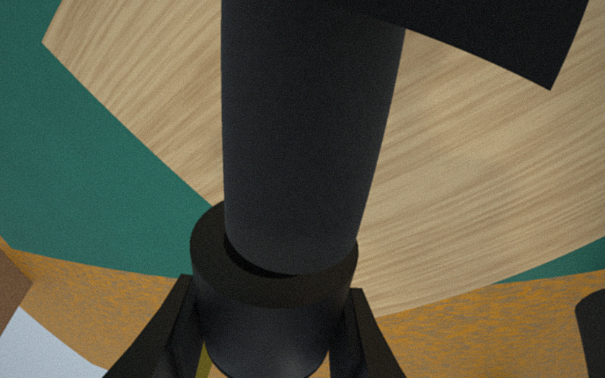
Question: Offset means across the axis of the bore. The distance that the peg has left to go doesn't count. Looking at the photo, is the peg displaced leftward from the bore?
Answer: No
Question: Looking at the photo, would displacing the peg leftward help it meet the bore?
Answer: Yes
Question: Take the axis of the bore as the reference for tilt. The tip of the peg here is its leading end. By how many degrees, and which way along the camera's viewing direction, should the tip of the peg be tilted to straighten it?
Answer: 3° toward the camera
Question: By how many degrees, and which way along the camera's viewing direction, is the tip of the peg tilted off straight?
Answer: 3° away from the camera
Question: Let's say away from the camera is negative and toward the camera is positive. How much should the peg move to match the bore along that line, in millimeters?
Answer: -9 mm
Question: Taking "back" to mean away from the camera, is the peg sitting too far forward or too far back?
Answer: too far forward
